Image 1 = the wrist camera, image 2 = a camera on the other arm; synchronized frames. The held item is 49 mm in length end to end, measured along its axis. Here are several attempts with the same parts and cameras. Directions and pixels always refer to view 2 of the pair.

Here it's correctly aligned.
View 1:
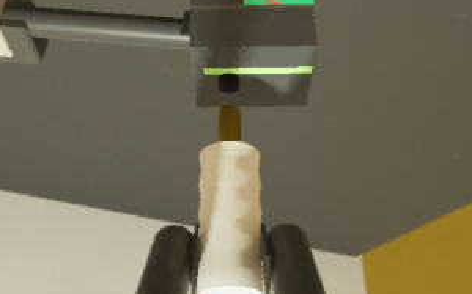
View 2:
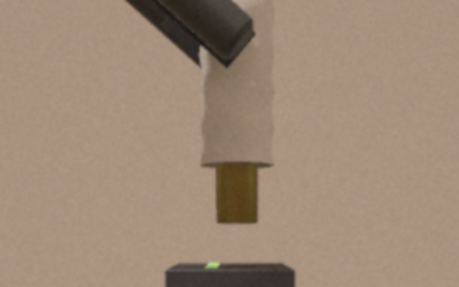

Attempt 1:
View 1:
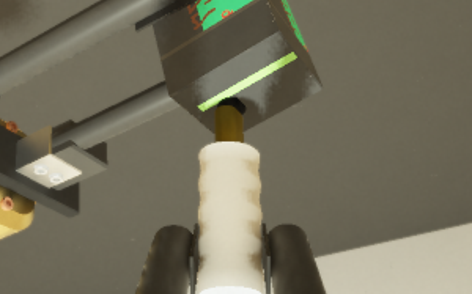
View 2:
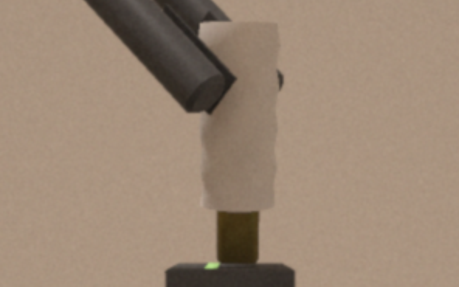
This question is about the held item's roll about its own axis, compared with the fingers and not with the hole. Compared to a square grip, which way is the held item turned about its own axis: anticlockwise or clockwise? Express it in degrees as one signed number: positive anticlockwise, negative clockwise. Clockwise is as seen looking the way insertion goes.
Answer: 26

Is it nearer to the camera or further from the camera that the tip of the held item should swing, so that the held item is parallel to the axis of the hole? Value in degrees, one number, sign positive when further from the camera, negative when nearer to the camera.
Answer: -15

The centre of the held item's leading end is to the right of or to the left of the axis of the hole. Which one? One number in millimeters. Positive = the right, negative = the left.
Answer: 0

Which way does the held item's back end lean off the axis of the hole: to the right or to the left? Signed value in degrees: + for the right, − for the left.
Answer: 0

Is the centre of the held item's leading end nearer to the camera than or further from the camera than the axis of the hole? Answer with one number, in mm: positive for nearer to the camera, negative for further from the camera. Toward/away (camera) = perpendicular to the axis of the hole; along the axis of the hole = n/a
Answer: 1
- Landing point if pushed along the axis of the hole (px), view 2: [237, 267]
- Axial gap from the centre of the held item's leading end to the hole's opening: 1 mm

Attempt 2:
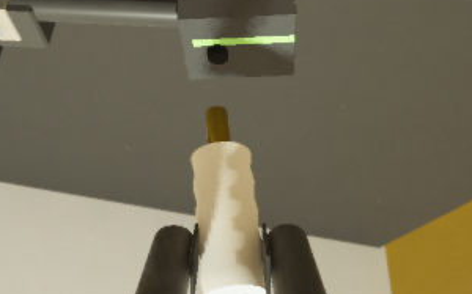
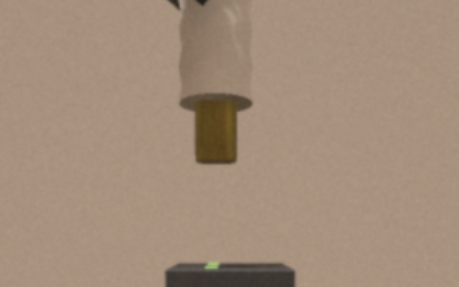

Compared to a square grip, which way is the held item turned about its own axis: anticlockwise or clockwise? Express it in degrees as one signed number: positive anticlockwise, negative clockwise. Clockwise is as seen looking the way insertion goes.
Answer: 5

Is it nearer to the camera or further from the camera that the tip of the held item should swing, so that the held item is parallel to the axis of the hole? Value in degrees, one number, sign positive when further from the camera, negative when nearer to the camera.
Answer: 5

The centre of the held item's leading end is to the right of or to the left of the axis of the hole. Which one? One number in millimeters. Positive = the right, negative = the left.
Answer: -5

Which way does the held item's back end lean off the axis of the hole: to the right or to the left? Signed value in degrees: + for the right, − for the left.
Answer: 0

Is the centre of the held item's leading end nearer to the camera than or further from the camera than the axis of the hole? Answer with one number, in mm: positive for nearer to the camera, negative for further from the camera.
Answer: 0
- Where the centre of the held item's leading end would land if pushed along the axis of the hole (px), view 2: [216, 266]
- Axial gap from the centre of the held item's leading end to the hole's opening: 24 mm

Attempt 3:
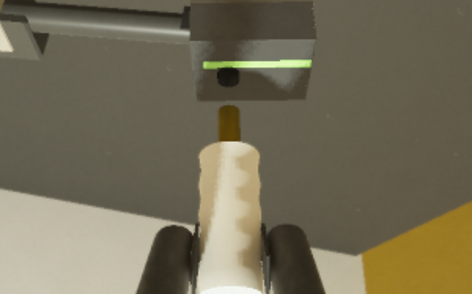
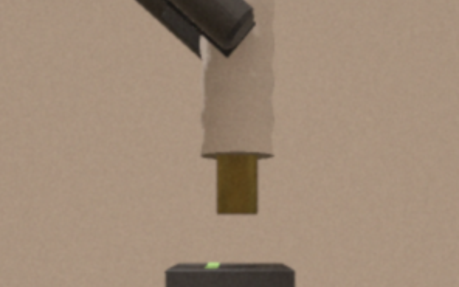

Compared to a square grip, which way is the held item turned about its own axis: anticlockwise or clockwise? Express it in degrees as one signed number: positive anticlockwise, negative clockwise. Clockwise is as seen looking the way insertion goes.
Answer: 0

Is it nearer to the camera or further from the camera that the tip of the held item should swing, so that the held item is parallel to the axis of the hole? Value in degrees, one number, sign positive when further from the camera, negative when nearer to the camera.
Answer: 0

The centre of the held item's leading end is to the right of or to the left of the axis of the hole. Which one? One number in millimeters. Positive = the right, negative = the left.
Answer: 0

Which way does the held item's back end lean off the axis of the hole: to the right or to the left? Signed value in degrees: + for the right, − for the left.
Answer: 0

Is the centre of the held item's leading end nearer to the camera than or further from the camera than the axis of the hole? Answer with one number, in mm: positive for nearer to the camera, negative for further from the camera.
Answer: 0
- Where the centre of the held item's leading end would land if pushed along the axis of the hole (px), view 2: [237, 266]
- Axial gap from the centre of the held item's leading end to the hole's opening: 12 mm
